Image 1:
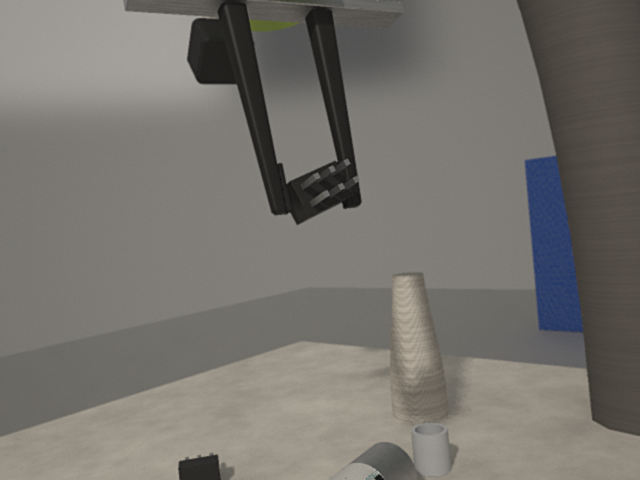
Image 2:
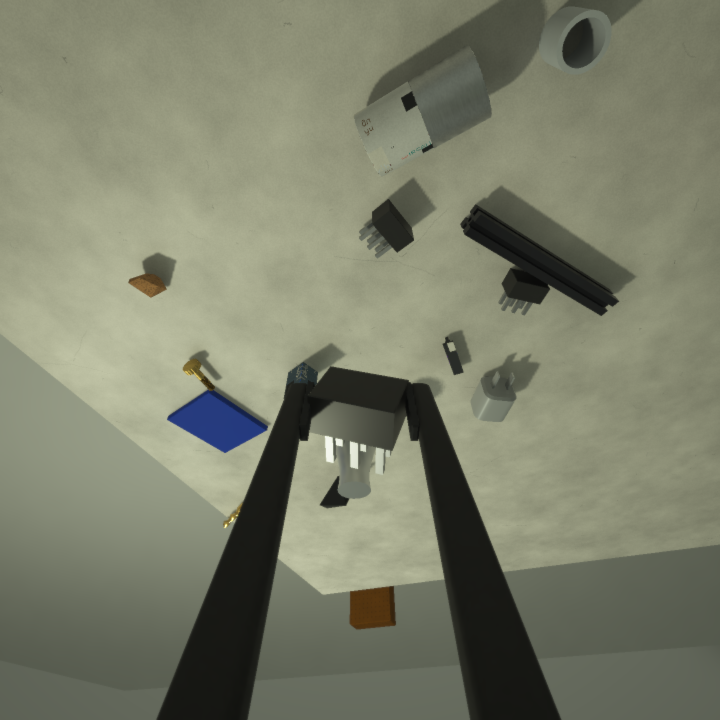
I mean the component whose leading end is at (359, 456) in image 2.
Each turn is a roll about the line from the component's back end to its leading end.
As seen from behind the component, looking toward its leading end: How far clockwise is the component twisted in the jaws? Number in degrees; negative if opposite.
19
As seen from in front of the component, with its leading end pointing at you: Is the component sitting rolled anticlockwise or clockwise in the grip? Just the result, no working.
Anticlockwise
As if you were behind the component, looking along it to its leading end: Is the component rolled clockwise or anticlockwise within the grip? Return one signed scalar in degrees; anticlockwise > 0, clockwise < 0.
-19
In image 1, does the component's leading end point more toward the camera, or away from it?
Toward
